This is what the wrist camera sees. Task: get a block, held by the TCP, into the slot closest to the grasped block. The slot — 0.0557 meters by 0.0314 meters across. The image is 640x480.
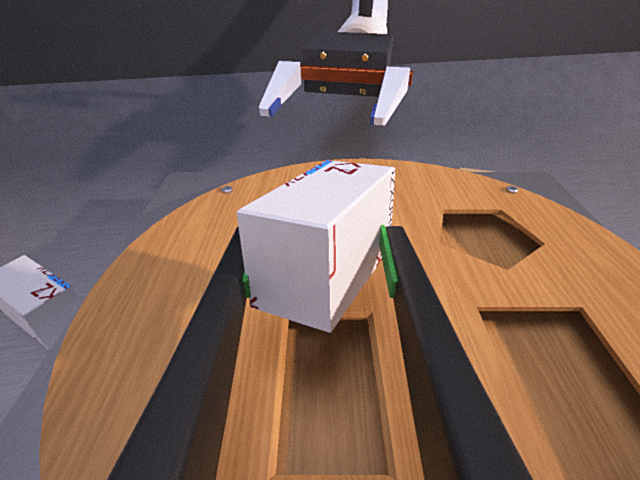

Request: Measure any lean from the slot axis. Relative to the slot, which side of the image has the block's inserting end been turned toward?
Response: Right
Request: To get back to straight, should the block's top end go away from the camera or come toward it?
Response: Toward
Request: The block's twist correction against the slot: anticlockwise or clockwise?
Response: The twist correction is anticlockwise.
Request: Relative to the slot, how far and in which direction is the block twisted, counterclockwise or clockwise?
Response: It's twisted 27° clockwise.
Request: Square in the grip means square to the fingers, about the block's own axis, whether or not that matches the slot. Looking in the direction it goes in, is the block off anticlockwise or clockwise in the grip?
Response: clockwise
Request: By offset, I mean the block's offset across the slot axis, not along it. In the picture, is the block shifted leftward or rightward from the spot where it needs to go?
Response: It's shifted leftward.
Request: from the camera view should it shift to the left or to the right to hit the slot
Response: to the right
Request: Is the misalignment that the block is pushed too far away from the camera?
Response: Yes
